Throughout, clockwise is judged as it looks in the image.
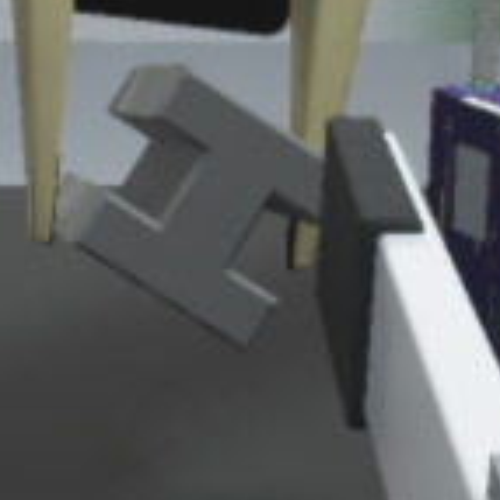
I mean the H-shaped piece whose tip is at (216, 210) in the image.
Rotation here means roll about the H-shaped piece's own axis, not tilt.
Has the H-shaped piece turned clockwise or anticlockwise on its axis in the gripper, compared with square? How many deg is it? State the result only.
clockwise, 26.1°

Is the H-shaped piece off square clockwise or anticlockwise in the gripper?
clockwise
